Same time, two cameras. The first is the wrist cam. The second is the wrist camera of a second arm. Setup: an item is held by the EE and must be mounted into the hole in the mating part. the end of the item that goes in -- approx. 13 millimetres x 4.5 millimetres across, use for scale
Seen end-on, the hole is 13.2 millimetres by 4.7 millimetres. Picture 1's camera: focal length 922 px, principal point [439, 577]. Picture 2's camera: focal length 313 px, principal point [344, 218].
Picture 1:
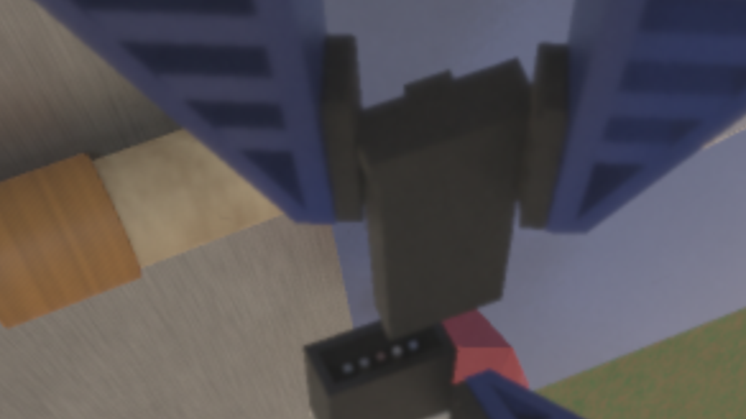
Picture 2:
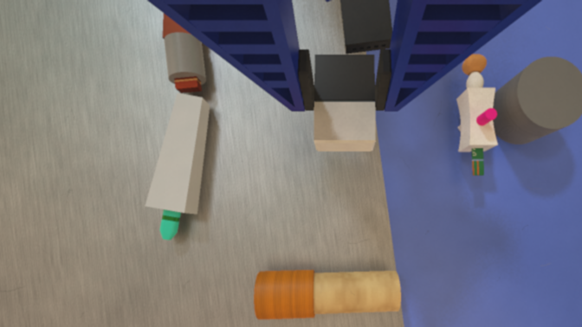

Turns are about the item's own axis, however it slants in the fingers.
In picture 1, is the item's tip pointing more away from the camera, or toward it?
away
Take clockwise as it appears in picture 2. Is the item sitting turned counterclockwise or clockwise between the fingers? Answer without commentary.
clockwise
